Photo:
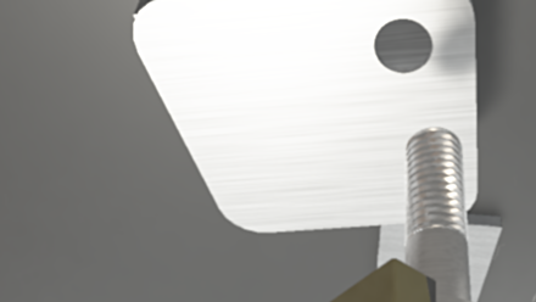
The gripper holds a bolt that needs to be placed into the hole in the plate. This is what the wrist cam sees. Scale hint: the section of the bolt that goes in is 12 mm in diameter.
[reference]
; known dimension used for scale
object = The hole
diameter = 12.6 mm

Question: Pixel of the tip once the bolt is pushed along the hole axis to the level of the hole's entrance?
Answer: [432, 83]
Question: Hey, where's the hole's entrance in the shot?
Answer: [403, 46]
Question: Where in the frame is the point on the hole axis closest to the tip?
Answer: [401, 112]
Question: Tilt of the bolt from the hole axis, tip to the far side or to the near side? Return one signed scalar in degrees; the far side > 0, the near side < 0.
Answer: -1
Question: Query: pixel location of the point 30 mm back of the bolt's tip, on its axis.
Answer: [437, 265]
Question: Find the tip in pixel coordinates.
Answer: [433, 148]
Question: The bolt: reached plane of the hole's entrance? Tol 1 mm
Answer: No
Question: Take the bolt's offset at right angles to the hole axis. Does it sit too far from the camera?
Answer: Yes.
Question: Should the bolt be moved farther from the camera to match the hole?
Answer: No
